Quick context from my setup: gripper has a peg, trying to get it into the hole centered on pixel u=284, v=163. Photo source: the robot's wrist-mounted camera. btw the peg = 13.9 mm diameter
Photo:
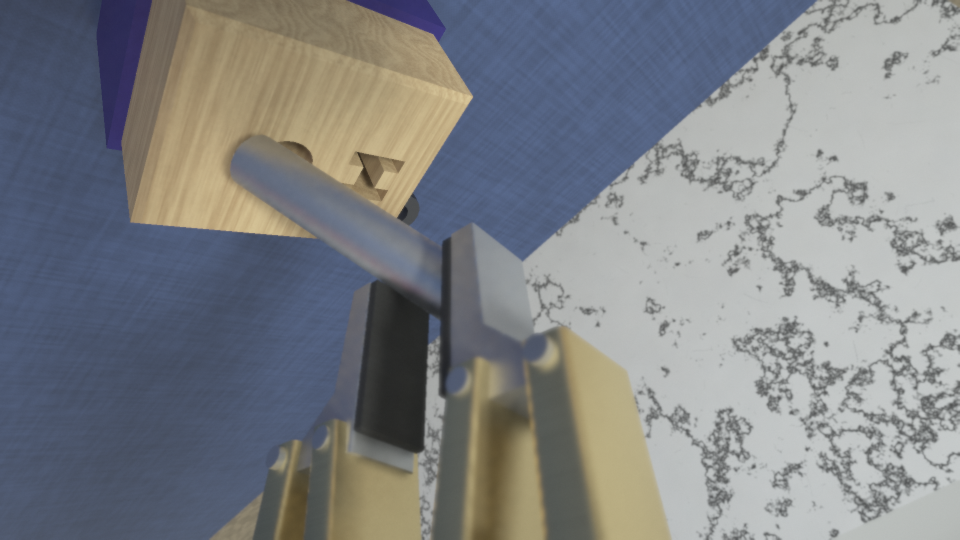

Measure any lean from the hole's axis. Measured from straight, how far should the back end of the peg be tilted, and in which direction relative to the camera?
3.5°, toward the camera

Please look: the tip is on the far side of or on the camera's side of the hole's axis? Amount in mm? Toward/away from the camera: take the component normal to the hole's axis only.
Camera's side, 8.6 mm

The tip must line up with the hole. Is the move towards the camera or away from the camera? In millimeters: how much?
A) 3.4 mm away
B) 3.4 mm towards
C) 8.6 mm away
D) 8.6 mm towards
C

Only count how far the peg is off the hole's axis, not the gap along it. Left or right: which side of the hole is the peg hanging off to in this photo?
left

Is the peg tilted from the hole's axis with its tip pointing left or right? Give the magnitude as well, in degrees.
Left, 32.5°

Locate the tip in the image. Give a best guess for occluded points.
(248, 157)

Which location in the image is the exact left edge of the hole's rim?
(255, 169)

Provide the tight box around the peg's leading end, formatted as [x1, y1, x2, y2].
[230, 137, 265, 176]

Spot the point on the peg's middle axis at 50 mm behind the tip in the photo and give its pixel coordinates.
(409, 262)

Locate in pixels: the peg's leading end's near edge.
(243, 141)

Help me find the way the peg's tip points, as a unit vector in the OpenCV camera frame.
[-0.82, -0.52, 0.23]

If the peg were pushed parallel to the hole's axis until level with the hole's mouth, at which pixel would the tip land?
(245, 145)
